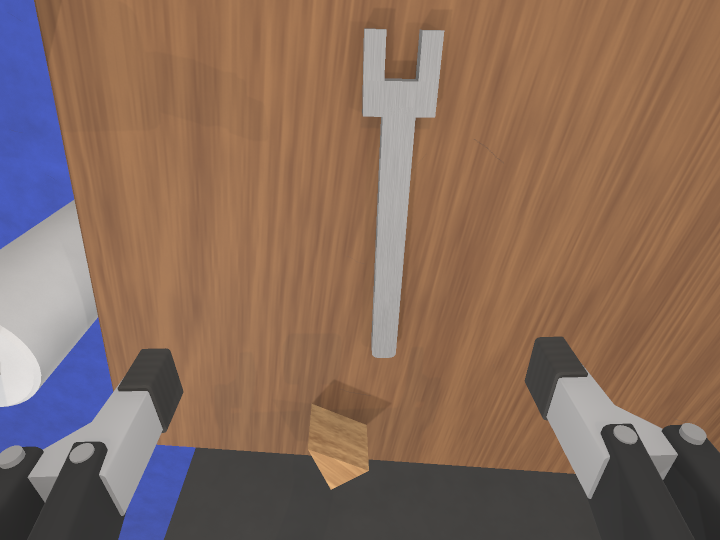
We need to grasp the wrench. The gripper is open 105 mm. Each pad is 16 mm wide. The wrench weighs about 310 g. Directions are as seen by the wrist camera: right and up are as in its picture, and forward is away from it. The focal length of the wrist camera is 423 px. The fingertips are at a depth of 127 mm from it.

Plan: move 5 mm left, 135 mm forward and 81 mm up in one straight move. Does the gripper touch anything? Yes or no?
Yes

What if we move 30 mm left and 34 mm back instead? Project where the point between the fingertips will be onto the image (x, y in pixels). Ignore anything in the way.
(213, 401)

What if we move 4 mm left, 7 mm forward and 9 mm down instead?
(342, 389)
